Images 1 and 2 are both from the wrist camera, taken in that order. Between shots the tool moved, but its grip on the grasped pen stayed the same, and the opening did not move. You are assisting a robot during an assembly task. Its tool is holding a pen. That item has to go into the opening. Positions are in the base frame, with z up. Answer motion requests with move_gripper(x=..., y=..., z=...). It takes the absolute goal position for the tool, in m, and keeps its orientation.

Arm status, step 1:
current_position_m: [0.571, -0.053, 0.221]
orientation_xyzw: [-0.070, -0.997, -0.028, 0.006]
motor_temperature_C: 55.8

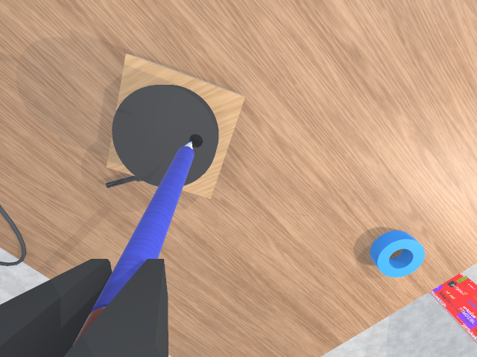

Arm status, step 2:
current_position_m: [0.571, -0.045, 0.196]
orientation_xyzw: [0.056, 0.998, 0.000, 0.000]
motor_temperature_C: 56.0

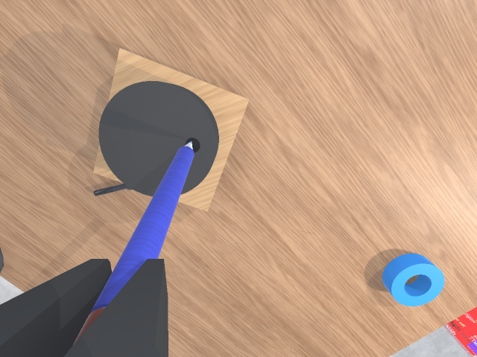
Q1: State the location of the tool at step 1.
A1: [0.571, -0.053, 0.221]
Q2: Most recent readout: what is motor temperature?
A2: 56.0 C
